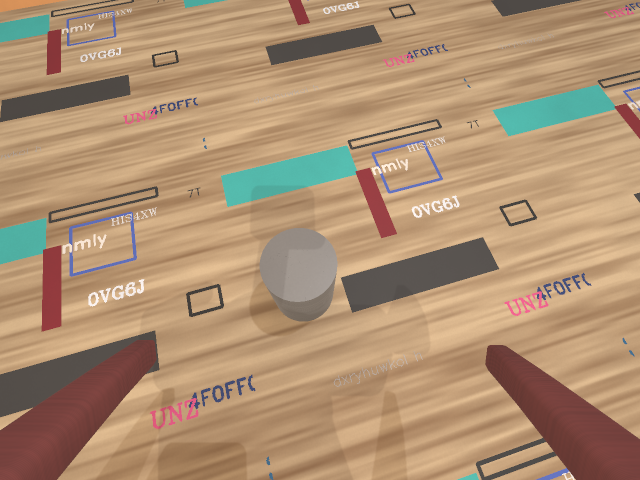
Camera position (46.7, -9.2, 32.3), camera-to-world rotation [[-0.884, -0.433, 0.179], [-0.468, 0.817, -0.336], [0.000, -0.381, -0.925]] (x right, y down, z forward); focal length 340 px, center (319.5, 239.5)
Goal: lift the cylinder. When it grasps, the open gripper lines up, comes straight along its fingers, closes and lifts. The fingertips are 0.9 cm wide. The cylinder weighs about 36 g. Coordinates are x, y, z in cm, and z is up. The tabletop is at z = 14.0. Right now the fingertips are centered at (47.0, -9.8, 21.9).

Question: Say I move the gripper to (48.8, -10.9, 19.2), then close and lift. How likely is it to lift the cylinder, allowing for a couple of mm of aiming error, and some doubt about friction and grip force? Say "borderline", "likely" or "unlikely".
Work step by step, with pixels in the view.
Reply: Open fingertips: (169, 307) and (418, 310)
Their height above the table: 5.2 cm
Way in: clear.
Between the pads: nothing. They close 0.4 cm short of it.
Answer: unlikely

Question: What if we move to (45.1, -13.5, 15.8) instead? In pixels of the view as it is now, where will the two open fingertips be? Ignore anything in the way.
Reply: (292, 310) and (491, 313)

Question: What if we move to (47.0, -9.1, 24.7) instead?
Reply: (74, 372) and (536, 379)
